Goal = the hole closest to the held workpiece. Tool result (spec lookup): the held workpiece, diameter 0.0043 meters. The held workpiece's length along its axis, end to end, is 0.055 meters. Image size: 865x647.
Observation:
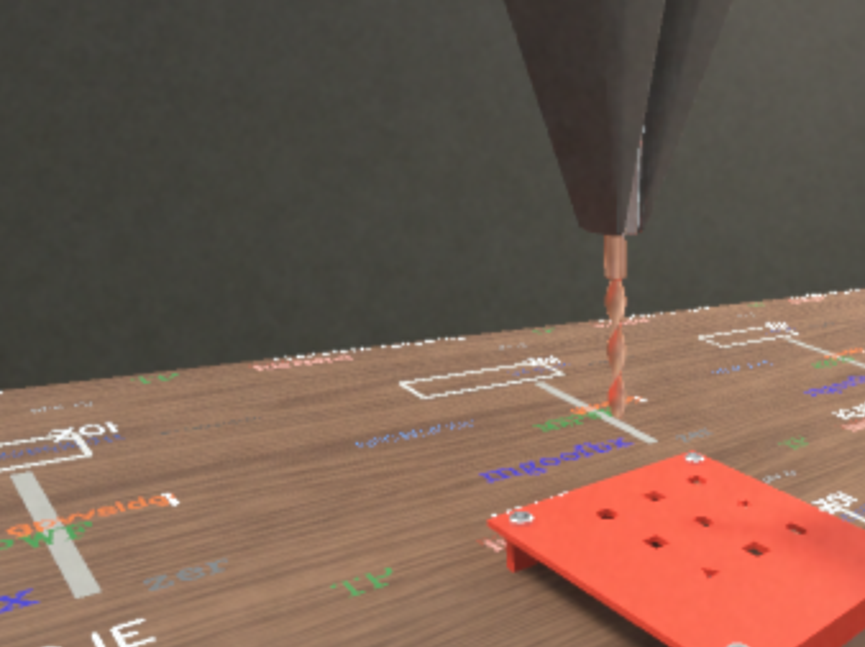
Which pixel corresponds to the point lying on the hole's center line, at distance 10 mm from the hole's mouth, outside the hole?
[608, 477]
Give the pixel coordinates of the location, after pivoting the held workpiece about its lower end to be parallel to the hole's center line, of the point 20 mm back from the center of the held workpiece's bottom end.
[621, 328]
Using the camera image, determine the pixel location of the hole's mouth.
[607, 514]
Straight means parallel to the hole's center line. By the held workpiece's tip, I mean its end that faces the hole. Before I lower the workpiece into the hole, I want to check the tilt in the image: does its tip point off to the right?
Yes
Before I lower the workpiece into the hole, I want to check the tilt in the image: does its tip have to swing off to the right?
No
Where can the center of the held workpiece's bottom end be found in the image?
[617, 415]
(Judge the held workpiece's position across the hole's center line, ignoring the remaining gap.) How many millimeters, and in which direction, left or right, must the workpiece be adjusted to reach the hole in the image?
1 mm, left
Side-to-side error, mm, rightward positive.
1 mm
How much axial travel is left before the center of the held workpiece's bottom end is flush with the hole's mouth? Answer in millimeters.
26 mm
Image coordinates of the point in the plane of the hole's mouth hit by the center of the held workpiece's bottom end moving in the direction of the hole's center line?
[612, 514]
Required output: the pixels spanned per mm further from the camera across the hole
1.9
